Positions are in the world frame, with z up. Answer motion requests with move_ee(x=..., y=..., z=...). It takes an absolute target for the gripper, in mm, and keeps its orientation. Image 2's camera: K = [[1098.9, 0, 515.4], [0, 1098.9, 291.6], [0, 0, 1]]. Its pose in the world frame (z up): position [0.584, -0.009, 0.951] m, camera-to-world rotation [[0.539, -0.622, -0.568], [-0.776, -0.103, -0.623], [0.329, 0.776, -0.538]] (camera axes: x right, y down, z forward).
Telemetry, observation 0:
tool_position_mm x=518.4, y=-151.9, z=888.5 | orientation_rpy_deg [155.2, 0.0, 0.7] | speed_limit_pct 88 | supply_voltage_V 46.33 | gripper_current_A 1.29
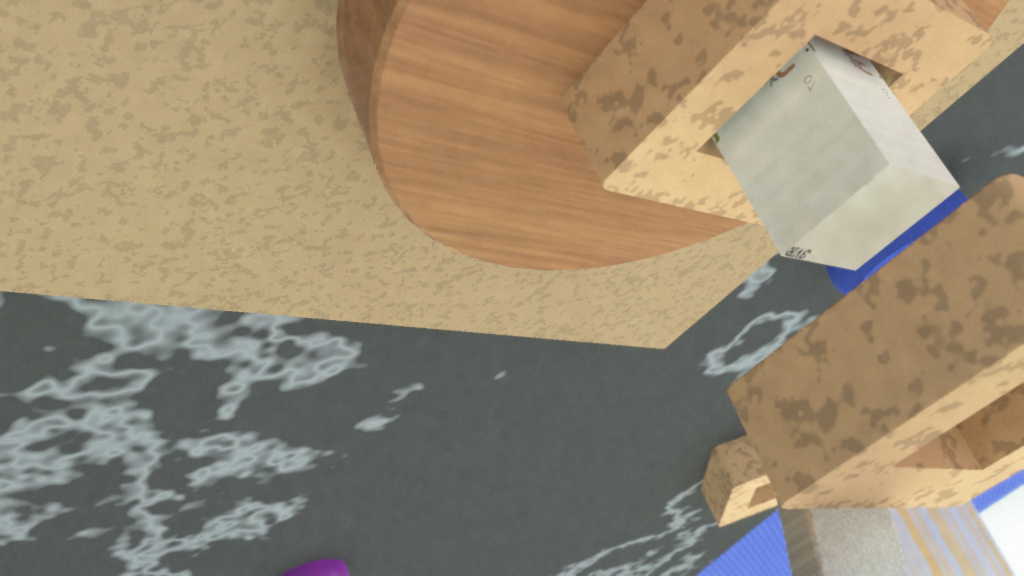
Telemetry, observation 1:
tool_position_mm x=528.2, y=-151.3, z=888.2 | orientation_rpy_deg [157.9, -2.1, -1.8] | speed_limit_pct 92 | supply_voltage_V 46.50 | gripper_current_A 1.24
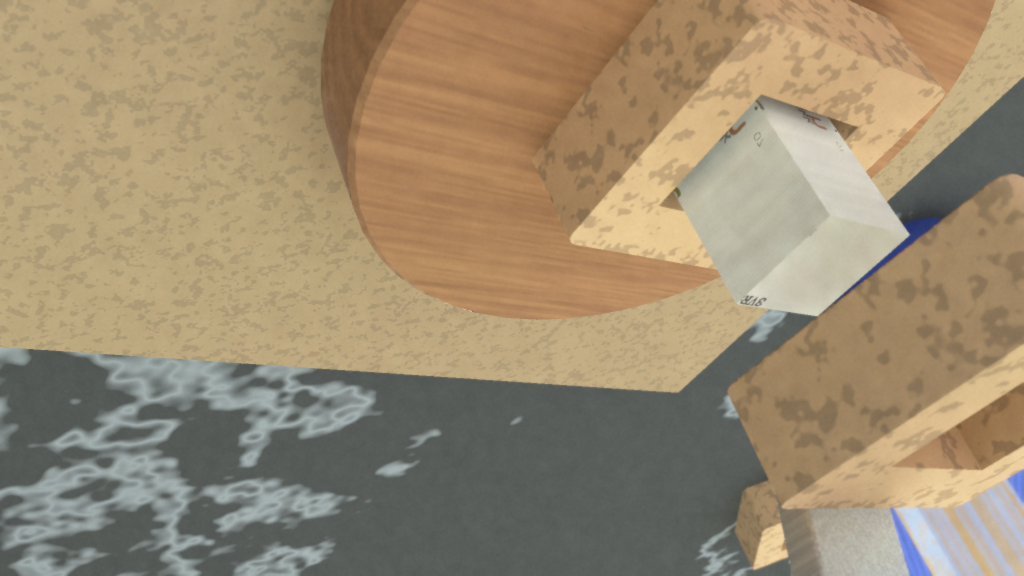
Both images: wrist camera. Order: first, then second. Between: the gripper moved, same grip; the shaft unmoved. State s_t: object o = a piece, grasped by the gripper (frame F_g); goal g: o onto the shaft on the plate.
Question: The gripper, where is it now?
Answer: x=528.2, y=-151.3, z=888.2
